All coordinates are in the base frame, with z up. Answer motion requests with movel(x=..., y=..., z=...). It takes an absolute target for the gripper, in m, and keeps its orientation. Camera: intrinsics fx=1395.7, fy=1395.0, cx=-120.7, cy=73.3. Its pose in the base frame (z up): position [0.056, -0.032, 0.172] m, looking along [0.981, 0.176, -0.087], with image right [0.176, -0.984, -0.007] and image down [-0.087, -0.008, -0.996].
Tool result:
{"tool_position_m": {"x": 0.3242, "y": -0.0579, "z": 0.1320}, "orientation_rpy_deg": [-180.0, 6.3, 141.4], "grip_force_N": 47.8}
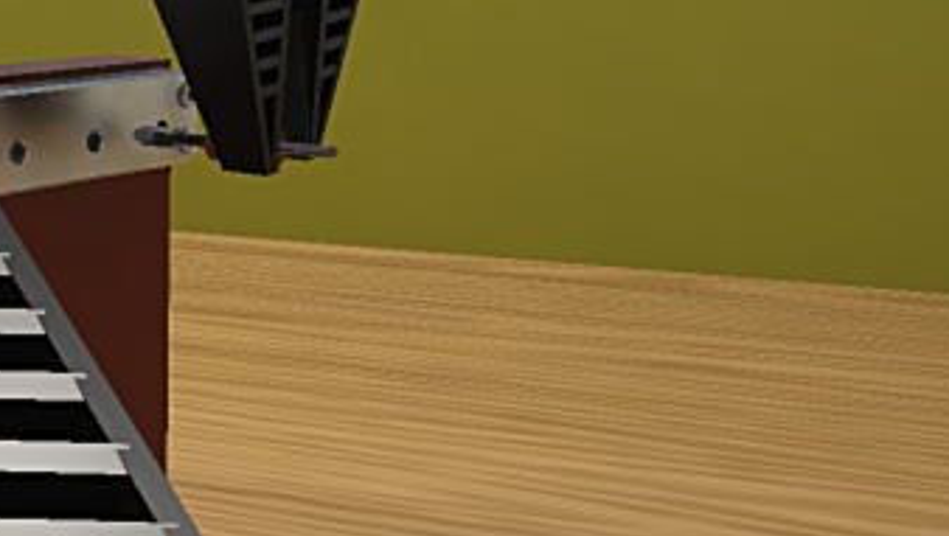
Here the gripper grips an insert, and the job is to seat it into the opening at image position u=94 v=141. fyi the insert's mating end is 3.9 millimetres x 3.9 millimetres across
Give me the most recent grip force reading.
47.8 N

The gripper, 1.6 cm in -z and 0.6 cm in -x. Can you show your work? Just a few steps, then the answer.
Now at {"x": 0.3242, "y": -0.0579, "z": 0.1320}
Move by {"x": -0.0060, "y": 0.0000, "z": -0.0160}
x: 0.3242 - 0.0060 = 0.3182
y: -0.0579 + 0.0000 = -0.0579
z: 0.1320 - 0.0160 = 0.1160
So: movel(x=0.3182, y=-0.0579, z=0.1160)

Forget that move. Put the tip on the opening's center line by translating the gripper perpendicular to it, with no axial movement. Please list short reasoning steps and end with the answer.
Now at {"x": 0.3242, "y": -0.0579, "z": 0.1320}
Move by {"x": -0.0082, "y": 0.0061, "z": -0.0006}
x: 0.3242 - 0.0082 = 0.3160
y: -0.0579 + 0.0061 = -0.0518
z: 0.1320 - 0.0006 = 0.1314
So: movel(x=0.3160, y=-0.0518, z=0.1314)
